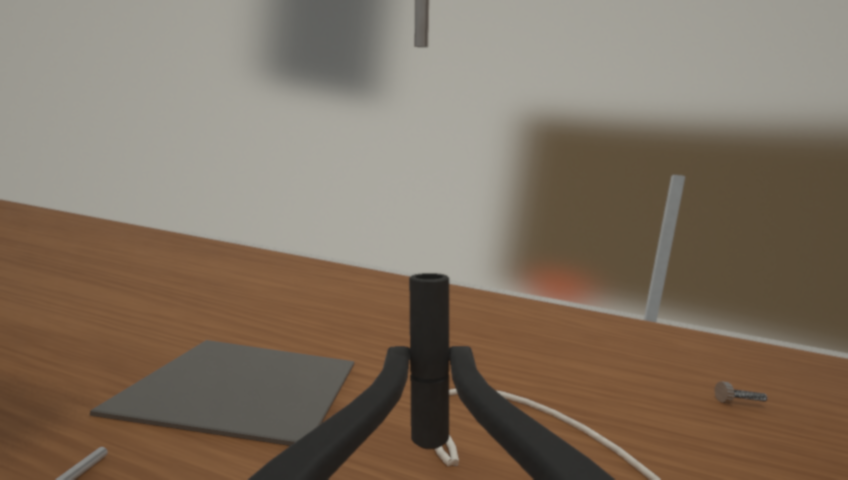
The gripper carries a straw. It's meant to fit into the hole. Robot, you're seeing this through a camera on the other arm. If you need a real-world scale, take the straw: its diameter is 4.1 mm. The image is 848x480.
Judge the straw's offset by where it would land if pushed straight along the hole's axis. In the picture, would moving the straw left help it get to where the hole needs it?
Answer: No

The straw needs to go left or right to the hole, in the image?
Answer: Right

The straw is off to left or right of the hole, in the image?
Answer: Left

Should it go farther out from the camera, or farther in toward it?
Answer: Farther out from the camera, 3.0 mm.

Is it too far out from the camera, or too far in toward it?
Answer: Too far in toward the camera, 3.0 mm.

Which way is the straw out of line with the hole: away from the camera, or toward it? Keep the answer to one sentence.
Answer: It is out of line toward the camera.

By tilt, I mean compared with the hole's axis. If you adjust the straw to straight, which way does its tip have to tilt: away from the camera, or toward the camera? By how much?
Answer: Toward the camera, 12 degrees

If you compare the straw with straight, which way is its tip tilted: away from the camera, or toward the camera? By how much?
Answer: Away from the camera, 12 degrees

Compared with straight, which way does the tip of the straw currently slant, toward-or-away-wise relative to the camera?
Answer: Away from the camera
